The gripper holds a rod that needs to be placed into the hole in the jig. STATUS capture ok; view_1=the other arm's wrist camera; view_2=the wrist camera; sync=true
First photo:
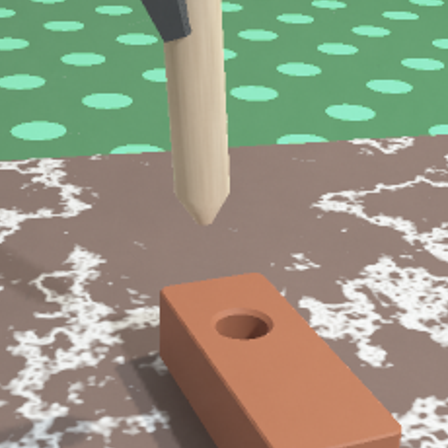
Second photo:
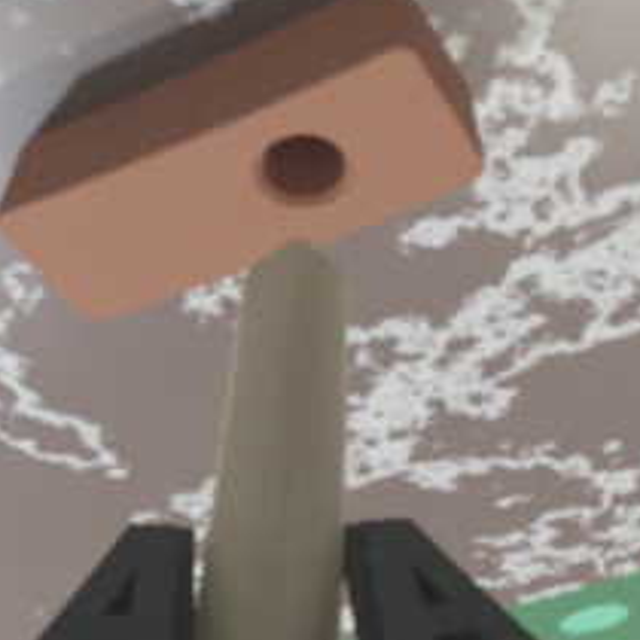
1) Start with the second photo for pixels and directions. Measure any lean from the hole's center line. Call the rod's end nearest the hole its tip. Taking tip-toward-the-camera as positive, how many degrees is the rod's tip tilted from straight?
-4 degrees
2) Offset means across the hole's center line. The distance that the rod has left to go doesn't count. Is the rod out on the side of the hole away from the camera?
No
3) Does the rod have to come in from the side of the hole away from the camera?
No
